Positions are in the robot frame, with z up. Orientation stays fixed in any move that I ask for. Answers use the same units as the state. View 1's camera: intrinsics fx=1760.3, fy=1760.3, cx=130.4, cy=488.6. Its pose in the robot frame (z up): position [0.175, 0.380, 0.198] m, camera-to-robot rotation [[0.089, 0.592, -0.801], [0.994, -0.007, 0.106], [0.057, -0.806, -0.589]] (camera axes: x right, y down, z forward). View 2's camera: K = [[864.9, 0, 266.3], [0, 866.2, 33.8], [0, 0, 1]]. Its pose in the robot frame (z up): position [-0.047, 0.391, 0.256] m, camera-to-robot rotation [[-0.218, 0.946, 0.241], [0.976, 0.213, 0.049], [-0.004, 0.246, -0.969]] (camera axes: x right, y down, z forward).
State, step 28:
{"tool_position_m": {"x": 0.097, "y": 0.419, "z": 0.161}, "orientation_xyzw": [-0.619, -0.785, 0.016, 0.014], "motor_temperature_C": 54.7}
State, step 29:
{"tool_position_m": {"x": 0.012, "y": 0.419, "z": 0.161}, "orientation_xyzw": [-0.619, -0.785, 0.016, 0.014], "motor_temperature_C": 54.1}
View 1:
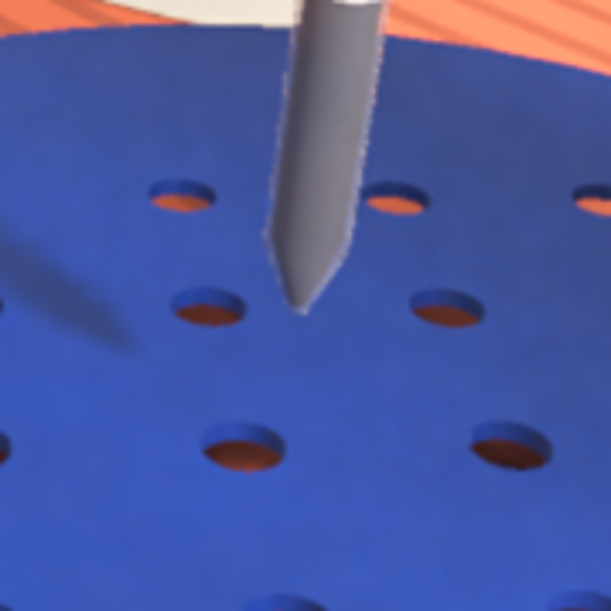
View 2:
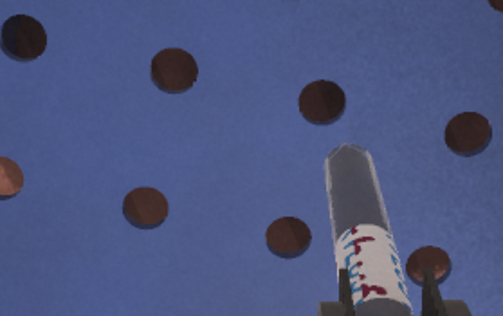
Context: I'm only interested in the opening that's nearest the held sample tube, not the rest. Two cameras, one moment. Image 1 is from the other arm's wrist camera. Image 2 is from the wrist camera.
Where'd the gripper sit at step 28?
{"x": 0.097, "y": 0.419, "z": 0.161}
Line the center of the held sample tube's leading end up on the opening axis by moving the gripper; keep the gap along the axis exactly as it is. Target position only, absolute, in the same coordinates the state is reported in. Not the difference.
{"x": 0.010, "y": 0.415, "z": 0.161}
